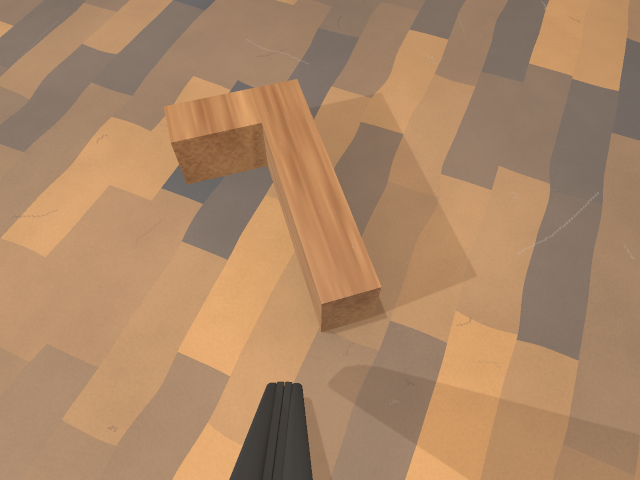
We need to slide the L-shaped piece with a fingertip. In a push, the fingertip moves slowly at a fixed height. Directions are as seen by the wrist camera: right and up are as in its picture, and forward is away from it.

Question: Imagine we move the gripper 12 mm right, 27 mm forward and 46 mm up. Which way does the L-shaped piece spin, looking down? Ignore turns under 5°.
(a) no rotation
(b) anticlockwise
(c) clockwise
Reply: b
